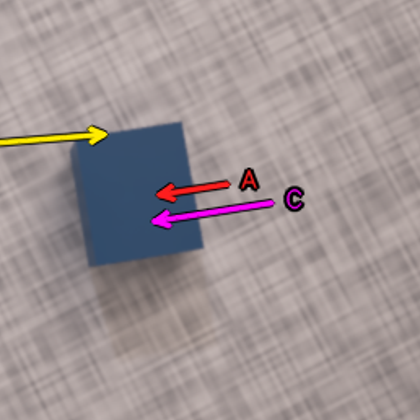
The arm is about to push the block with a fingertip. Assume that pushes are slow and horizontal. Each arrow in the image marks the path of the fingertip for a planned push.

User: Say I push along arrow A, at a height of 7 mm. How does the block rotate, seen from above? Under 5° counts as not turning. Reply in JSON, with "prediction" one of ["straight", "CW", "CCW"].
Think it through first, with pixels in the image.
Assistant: The push goes from (227, 184) to (159, 194).
In the image, it goes mostly left.
The center of mass is at (133, 197).
The push's line passes through the center of mass.
Pushing left, through the center of mass, slides it with almost no turn.
Answer: {"prediction": "straight"}
